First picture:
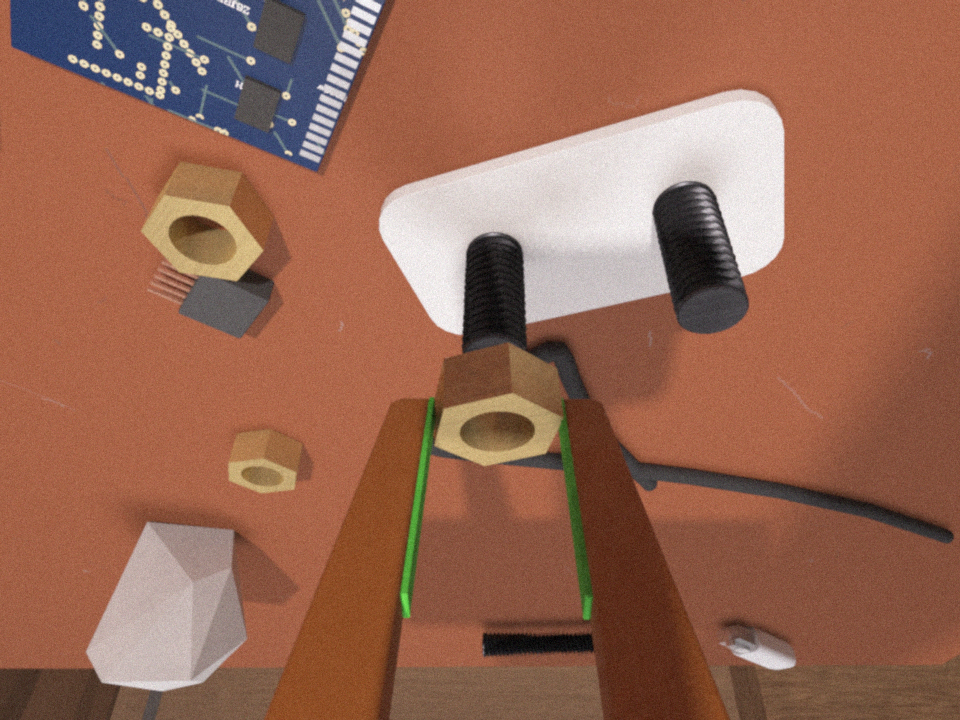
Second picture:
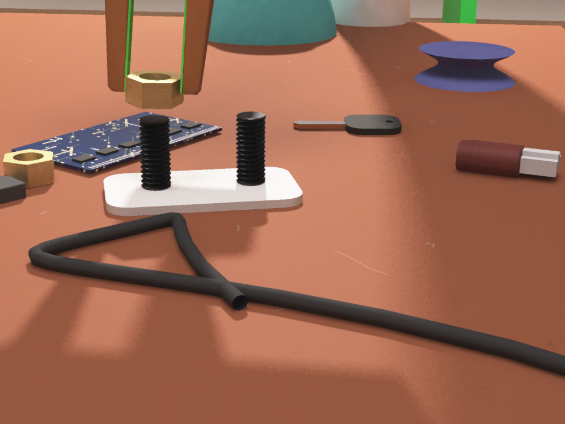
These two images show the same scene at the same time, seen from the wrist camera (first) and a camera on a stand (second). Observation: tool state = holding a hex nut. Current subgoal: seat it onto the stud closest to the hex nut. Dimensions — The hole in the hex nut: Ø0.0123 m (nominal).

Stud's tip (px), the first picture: (494, 357)
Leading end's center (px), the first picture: (494, 381)
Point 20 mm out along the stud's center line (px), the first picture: (494, 455)
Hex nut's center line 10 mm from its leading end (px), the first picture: (497, 431)
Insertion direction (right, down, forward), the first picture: [0.01, -0.78, 0.62]
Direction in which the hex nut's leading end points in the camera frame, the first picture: [-0.03, -0.79, 0.62]
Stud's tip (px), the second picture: (154, 118)
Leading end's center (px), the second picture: (154, 102)
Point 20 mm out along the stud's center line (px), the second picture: (152, 67)
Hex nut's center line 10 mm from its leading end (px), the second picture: (155, 77)
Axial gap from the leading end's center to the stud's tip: 6.0 mm
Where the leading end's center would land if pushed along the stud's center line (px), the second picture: (155, 118)
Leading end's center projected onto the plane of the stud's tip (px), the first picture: (494, 355)

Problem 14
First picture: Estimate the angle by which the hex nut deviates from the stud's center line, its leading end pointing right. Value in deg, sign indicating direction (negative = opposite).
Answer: -3

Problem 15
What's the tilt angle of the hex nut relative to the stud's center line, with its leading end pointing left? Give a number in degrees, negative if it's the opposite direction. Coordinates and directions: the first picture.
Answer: 3

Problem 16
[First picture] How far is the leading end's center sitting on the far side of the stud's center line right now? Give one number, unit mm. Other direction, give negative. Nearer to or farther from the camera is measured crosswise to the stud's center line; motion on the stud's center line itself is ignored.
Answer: -0.8
